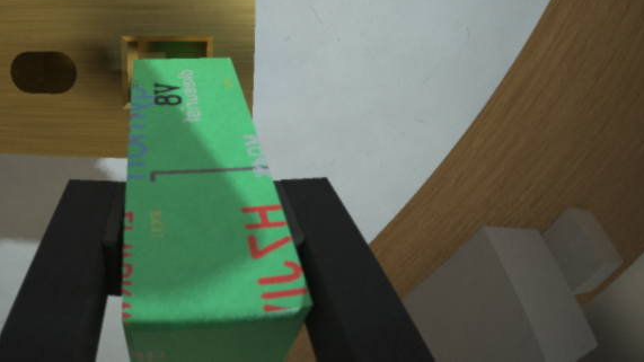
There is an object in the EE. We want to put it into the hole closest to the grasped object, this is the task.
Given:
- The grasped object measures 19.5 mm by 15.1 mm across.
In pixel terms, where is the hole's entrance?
(167, 73)
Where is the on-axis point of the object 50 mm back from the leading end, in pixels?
(208, 301)
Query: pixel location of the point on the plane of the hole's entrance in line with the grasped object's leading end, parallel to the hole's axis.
(180, 70)
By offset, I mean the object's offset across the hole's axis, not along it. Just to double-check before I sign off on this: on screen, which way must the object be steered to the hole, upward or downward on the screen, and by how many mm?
Downward, 1 mm
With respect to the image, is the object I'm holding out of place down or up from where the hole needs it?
up
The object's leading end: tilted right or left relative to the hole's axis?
left
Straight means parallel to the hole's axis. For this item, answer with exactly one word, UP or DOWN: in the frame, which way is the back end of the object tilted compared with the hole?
DOWN
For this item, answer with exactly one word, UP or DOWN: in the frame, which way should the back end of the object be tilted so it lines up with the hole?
UP
